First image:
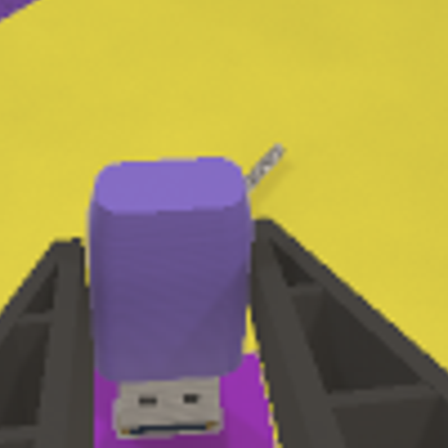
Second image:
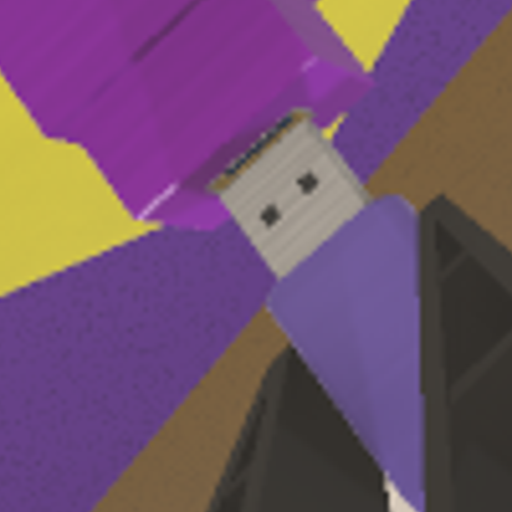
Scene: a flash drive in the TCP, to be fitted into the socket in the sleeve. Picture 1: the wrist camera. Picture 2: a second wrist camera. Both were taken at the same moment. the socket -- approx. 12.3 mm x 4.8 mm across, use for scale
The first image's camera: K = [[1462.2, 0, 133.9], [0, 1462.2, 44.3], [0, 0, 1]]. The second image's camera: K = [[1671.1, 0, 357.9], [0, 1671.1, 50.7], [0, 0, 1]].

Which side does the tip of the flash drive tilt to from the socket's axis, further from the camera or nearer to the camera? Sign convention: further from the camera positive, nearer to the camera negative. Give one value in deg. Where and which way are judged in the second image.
0
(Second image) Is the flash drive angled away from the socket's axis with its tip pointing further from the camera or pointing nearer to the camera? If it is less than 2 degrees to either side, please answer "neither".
neither
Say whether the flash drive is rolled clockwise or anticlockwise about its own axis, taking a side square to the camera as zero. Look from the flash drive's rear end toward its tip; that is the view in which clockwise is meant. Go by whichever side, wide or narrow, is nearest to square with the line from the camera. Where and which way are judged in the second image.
Anticlockwise
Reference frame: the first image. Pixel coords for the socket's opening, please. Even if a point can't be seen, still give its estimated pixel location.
(167, 415)
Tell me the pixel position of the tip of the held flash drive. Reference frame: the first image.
(167, 410)
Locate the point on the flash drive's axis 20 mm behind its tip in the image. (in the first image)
(168, 312)
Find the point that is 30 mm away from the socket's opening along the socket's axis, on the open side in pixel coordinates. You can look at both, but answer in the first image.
(168, 263)
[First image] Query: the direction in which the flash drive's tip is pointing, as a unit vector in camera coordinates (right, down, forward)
[0.01, 0.73, 0.68]
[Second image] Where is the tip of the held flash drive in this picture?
(267, 159)
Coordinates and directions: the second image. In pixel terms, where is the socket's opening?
(260, 151)
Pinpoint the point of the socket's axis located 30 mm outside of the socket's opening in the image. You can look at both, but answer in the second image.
(432, 380)
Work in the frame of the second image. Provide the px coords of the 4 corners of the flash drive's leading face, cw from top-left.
(216, 194), (300, 119), (317, 124), (234, 198)
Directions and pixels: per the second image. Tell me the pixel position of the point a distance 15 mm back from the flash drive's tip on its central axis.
(349, 271)
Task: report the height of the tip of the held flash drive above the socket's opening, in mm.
1
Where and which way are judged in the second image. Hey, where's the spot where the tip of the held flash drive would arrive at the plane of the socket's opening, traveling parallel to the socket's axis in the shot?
(261, 151)
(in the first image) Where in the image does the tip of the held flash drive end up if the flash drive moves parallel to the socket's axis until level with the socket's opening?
(167, 415)
